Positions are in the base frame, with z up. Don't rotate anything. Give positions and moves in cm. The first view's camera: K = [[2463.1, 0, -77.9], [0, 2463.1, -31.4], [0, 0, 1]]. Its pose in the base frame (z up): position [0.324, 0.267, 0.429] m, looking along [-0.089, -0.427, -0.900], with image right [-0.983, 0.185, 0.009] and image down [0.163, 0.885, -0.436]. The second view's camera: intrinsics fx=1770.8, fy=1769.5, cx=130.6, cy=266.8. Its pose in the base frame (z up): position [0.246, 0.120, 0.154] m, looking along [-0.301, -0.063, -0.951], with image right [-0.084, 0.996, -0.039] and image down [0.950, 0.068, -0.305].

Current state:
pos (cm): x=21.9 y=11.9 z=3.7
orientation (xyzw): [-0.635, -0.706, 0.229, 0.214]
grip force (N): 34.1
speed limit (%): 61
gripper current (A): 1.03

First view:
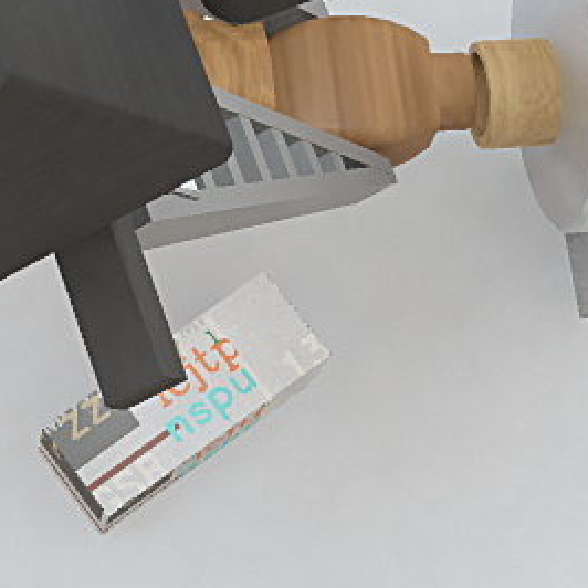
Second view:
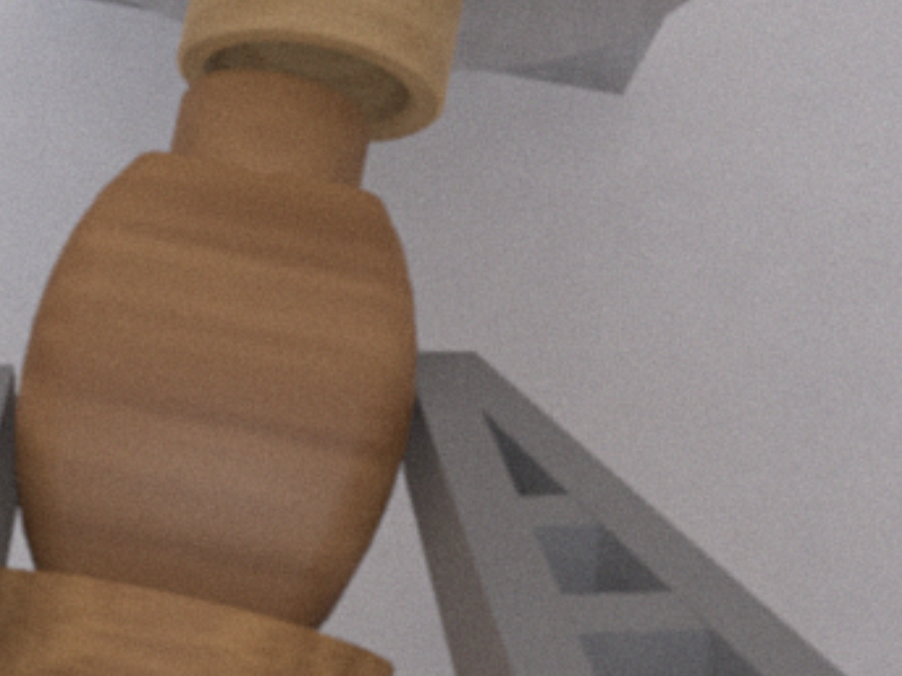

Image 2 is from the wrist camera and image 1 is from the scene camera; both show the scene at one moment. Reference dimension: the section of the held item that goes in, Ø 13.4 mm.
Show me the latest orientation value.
[-0.635, -0.706, 0.229, 0.214]
